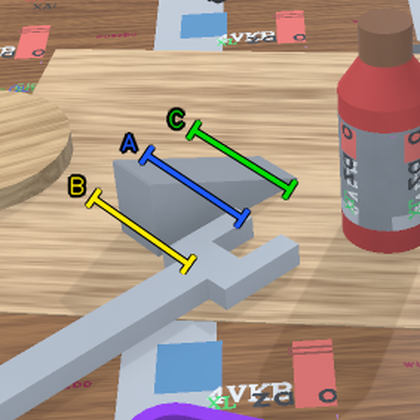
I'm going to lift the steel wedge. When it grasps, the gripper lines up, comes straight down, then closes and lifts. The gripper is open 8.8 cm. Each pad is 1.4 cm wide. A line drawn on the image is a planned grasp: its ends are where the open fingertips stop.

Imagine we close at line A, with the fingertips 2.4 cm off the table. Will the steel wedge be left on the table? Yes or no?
No
